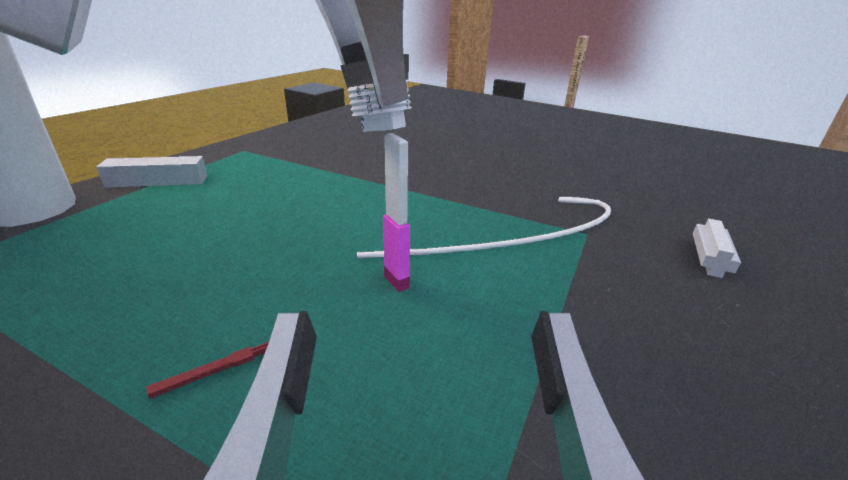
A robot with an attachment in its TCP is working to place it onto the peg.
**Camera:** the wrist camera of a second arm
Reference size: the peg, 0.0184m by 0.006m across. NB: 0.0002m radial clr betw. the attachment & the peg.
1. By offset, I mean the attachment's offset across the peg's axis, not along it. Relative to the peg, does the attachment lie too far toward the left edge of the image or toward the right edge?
It lies too far toward the left edge.
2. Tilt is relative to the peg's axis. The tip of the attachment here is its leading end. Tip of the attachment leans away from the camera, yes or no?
No
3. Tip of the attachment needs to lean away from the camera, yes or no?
Yes
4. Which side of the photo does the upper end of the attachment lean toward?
The left.
